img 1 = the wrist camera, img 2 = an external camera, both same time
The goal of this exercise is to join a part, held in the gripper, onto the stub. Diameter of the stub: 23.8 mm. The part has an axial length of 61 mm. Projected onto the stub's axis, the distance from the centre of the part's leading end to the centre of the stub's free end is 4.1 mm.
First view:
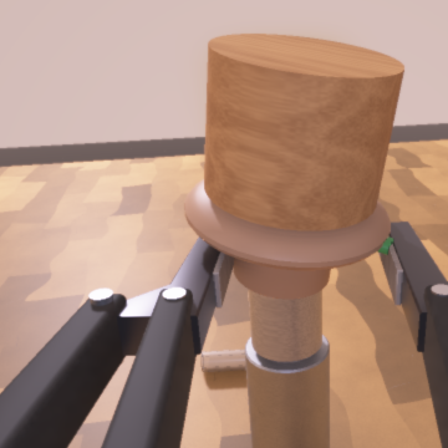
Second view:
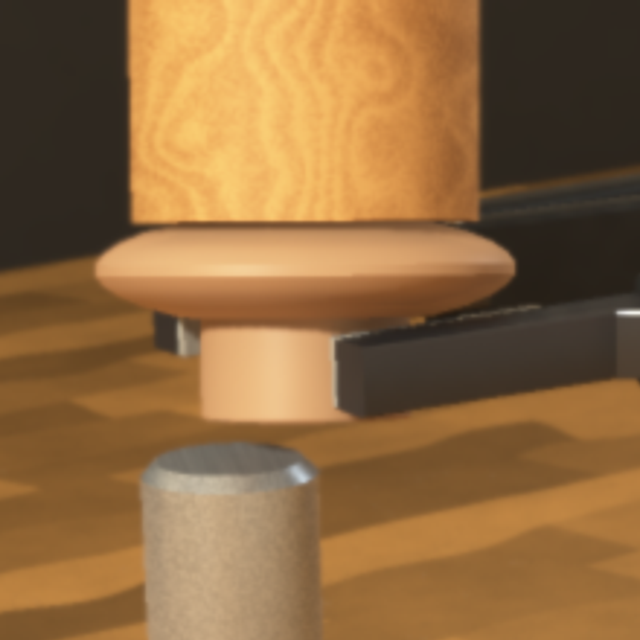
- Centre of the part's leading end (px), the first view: (281, 271)
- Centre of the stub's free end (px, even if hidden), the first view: (284, 266)
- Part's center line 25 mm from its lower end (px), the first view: (290, 193)
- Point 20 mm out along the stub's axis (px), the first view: (282, 206)
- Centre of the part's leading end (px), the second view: (306, 417)
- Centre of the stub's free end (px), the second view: (229, 459)
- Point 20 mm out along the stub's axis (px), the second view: (223, 311)
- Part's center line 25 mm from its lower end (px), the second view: (305, 230)
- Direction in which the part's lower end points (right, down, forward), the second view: [0.01, 0.99, 0.13]
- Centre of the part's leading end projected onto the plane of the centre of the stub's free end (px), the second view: (307, 447)
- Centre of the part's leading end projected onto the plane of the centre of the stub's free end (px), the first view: (282, 284)
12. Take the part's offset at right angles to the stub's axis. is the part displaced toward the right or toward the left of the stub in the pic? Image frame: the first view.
toward the left
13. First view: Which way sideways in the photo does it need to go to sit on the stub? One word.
right
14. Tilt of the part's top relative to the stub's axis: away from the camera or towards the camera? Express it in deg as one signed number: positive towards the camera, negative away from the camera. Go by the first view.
6.3
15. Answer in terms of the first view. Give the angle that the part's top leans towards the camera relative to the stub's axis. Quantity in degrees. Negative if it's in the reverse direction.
6.3
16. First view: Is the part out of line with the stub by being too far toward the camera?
Yes
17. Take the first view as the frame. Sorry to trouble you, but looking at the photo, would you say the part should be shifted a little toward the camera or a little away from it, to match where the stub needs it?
away
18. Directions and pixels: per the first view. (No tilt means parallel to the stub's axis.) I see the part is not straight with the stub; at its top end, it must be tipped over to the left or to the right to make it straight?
It must be tipped to the left.
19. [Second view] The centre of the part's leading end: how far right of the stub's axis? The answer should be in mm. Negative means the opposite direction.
10.5
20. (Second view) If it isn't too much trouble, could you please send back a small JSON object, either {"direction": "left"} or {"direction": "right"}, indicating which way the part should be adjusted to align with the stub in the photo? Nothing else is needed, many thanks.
{"direction": "left"}
